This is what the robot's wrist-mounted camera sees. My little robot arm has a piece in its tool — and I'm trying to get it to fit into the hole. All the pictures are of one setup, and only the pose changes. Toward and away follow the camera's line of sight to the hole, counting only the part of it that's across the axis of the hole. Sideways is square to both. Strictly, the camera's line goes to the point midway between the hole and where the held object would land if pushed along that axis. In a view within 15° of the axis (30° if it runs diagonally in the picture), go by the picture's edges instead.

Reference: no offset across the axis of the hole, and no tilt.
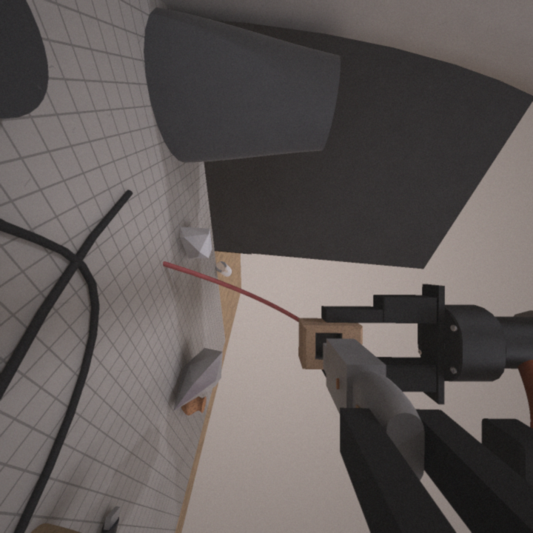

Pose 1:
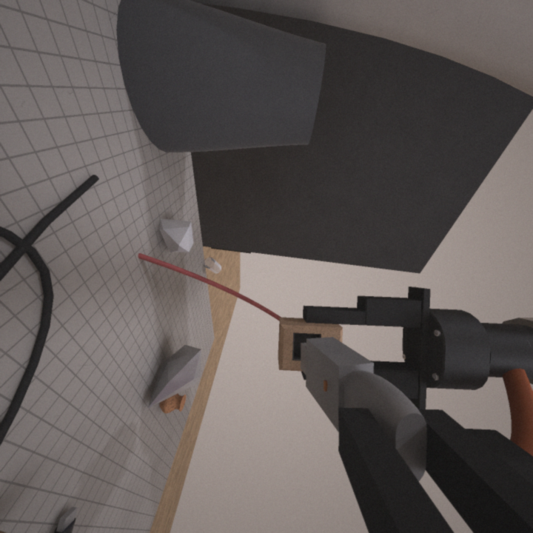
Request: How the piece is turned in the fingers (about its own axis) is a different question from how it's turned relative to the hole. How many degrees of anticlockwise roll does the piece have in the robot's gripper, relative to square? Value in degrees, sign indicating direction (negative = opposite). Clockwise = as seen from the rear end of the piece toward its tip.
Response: 0

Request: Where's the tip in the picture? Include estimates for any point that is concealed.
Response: (312, 354)

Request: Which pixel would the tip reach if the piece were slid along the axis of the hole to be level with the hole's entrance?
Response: (308, 347)

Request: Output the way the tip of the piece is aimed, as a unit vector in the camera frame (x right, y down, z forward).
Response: [-0.22, -0.01, 0.98]
